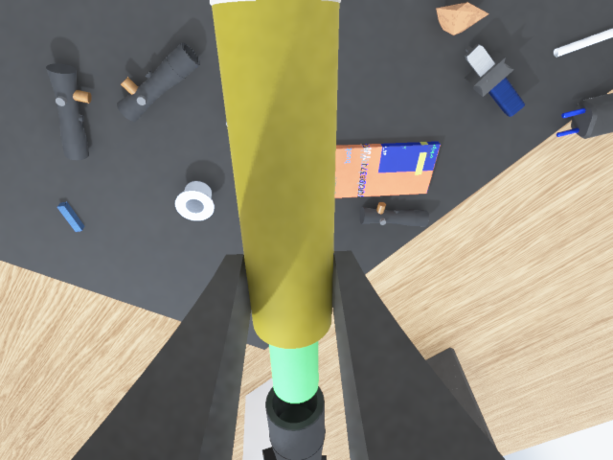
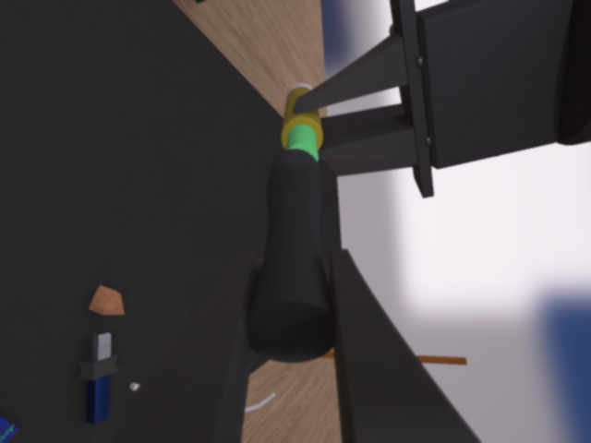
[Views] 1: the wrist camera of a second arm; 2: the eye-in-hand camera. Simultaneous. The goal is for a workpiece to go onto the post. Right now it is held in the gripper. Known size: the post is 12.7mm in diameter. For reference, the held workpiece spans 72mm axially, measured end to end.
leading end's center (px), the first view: [294, 400]
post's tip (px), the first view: [295, 382]
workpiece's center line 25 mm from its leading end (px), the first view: [298, 446]
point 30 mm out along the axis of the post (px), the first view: [299, 442]
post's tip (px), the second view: [302, 158]
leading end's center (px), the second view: [295, 171]
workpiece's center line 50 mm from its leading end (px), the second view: [292, 259]
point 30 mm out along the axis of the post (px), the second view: [302, 194]
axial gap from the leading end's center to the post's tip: 12.2 mm
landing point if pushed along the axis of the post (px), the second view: [295, 158]
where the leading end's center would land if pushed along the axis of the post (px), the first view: [293, 374]

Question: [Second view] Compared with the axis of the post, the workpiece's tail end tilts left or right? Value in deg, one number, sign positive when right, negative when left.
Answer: 0

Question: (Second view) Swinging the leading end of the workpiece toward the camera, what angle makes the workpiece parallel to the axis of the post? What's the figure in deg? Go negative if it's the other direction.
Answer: -1

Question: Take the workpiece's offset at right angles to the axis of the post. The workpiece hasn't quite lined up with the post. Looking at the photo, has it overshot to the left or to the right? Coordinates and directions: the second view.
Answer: It has overshot to the left.
